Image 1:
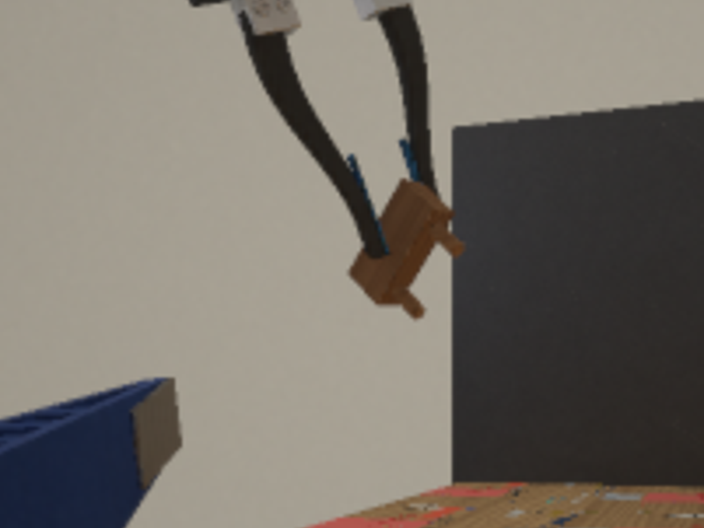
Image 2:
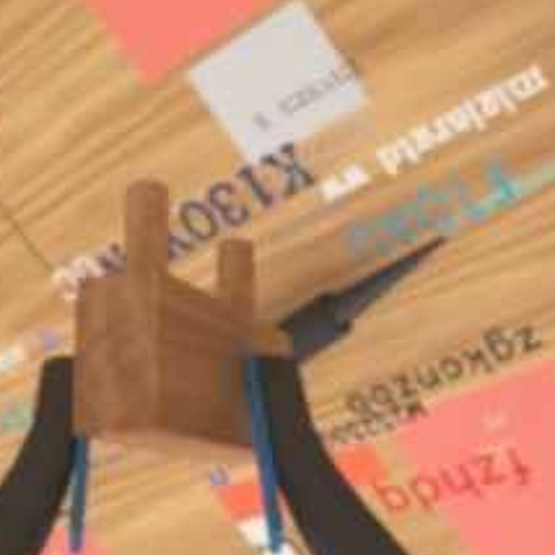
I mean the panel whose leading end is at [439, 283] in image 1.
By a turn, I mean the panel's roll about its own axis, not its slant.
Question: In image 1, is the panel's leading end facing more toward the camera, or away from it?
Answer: toward
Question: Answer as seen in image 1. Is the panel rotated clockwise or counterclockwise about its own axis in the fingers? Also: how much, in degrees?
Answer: 30° clockwise
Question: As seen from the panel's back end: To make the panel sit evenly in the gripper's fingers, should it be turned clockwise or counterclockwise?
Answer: clockwise
